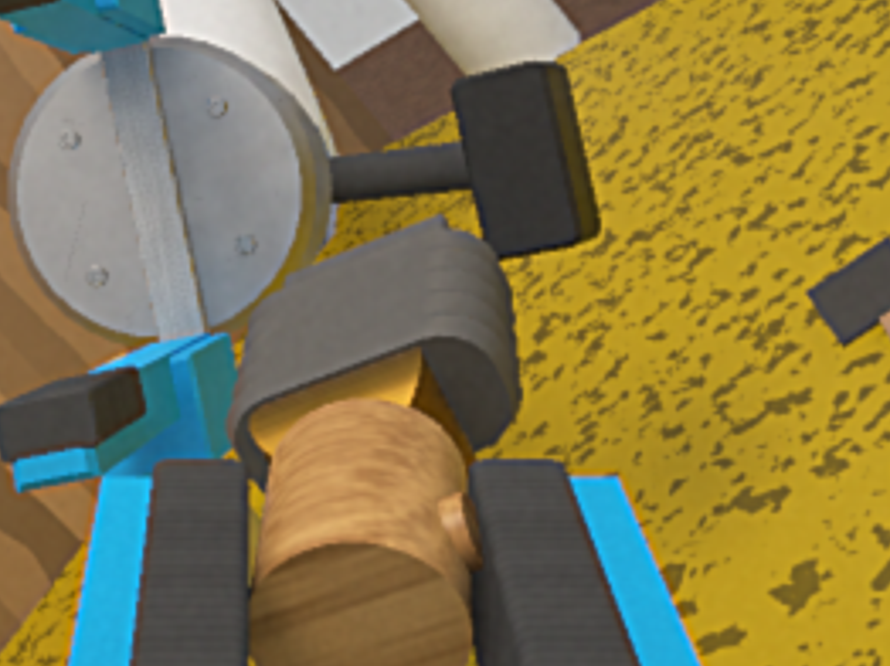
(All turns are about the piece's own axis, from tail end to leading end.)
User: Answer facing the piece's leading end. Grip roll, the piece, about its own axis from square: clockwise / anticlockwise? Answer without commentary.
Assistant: Clockwise

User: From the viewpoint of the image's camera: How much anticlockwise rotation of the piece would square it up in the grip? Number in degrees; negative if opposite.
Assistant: -27

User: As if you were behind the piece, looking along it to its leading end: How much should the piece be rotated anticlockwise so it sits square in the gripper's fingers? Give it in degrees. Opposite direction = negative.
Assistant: -27
